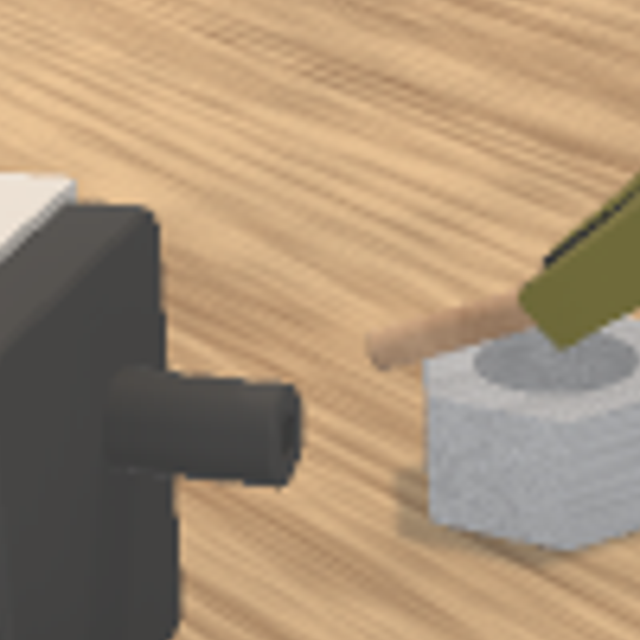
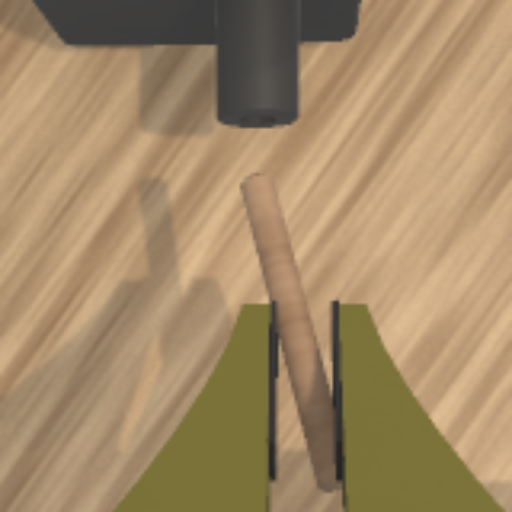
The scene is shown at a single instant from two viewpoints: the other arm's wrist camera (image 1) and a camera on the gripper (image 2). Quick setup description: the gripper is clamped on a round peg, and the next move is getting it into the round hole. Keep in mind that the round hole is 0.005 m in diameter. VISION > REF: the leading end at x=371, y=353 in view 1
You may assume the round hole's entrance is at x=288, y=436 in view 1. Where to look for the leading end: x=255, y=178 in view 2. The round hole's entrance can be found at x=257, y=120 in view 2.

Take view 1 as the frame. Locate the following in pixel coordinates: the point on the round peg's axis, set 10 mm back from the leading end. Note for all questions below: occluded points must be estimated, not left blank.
x=466, y=325

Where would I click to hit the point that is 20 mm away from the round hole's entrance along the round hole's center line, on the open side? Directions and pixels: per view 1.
x=476, y=455

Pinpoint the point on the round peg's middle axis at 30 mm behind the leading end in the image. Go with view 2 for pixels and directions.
x=317, y=413

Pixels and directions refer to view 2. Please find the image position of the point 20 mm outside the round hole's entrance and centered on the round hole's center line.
x=259, y=274

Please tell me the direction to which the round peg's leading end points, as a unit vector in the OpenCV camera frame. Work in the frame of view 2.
[-0.22, -0.90, 0.37]

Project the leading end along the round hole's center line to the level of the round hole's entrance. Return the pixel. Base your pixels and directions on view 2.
x=255, y=103

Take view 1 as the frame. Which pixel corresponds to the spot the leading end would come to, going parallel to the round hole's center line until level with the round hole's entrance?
x=284, y=345

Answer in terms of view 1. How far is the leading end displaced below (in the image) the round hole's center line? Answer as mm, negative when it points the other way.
-9.2

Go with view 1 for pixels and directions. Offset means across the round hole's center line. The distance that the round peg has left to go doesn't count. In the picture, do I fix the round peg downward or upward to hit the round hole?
Fix it downward in the picture.

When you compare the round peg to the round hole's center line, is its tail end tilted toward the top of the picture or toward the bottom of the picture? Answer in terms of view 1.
up

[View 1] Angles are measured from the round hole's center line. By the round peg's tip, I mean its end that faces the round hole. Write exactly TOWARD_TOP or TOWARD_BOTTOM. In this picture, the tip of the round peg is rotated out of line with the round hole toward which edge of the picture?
TOWARD_BOTTOM

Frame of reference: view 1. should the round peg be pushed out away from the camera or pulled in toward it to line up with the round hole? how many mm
pushed out away from the camera, 4.2 mm

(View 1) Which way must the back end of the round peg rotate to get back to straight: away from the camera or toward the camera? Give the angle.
Toward the camera, 5°

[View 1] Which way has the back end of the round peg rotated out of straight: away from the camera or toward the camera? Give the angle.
Away from the camera, 5°

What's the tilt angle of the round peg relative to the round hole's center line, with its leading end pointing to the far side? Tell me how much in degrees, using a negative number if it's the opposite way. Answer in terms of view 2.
18
